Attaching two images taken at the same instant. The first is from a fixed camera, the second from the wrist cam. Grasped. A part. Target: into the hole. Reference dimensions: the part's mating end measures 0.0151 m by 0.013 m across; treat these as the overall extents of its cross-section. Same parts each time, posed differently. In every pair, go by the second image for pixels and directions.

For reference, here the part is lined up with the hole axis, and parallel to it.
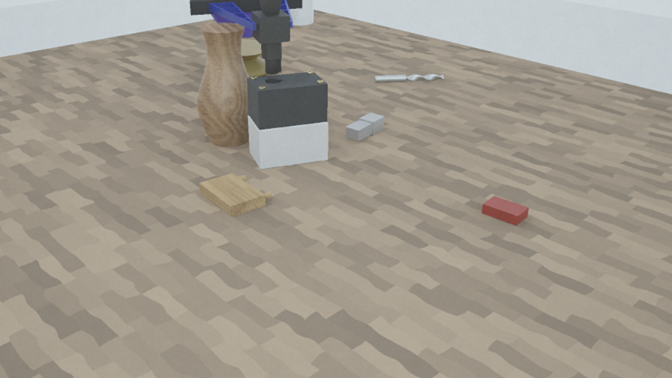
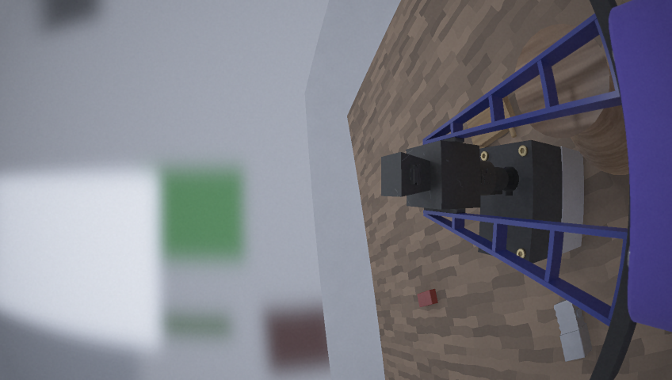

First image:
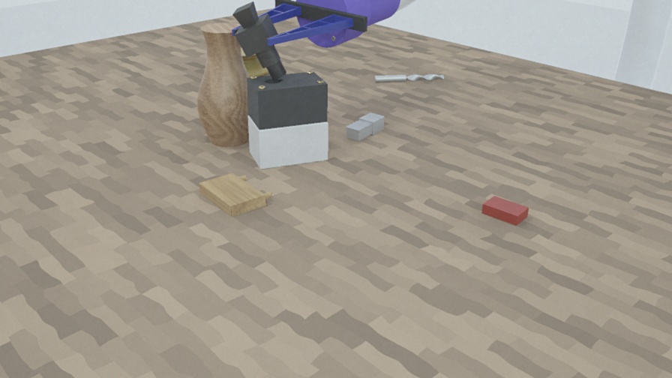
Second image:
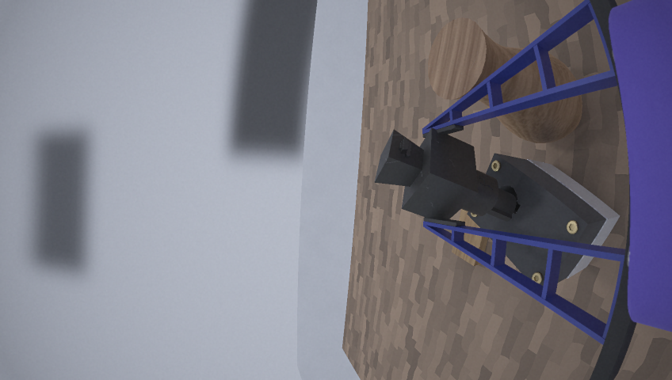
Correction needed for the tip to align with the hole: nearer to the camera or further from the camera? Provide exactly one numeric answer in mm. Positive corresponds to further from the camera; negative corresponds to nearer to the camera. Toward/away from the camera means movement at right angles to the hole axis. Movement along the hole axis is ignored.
4.6
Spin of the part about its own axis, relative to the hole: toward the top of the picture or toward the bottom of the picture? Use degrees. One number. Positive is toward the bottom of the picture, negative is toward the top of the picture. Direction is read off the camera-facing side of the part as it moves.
27
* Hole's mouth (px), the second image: [506, 199]
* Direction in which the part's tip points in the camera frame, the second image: [0.94, 0.33, 0.01]
